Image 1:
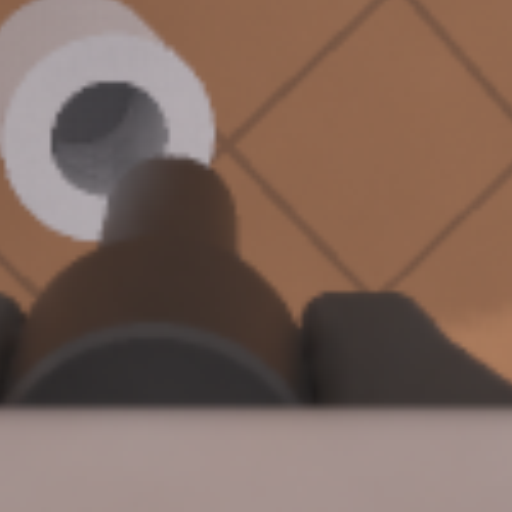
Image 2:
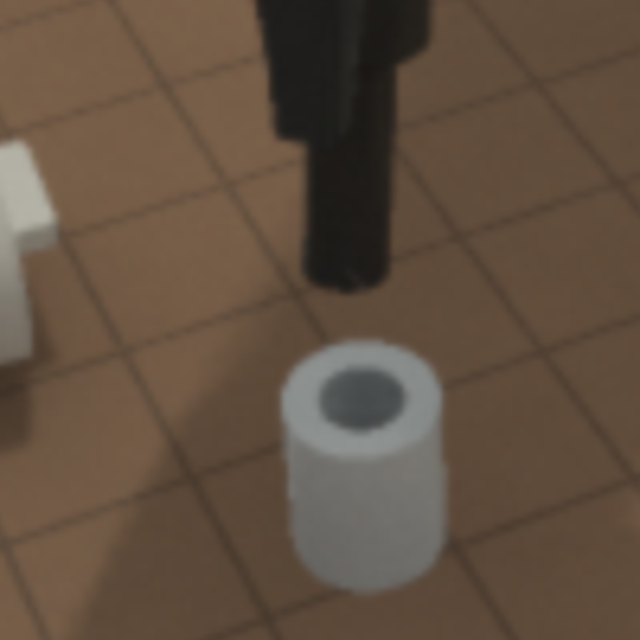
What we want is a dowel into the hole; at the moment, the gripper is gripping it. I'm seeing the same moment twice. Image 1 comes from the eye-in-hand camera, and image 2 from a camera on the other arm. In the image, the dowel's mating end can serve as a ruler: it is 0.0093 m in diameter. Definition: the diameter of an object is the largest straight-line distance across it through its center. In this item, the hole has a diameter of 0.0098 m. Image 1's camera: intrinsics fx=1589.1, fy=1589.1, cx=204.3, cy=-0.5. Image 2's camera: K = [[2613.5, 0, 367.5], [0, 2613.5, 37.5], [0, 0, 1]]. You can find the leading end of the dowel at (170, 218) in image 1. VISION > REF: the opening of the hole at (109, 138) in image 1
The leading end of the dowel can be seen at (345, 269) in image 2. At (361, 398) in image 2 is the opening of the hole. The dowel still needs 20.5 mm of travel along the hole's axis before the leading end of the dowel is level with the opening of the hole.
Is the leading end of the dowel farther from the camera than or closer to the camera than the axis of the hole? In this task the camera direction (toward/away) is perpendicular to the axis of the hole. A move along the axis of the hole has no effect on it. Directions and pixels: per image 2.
closer
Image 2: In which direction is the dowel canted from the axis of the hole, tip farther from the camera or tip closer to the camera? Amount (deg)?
12° closer
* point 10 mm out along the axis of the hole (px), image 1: (130, 171)
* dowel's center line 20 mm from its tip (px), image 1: (163, 321)
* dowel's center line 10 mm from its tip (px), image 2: (348, 187)
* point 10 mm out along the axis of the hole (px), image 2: (357, 334)
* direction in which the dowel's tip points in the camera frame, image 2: [-0.03, 0.89, 0.45]
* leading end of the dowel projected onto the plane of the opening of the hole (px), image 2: (353, 404)
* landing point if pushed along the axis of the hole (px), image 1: (122, 145)
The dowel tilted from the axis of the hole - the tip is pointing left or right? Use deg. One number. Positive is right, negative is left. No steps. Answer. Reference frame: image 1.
13
